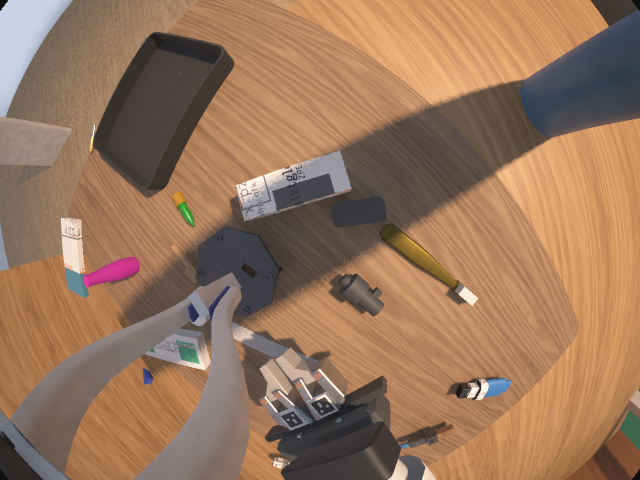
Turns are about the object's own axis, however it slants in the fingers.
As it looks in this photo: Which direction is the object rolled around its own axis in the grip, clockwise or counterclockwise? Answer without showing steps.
Counterclockwise
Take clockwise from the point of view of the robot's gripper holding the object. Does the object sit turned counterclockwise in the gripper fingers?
Yes
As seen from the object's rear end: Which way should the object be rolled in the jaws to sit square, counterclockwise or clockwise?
Clockwise
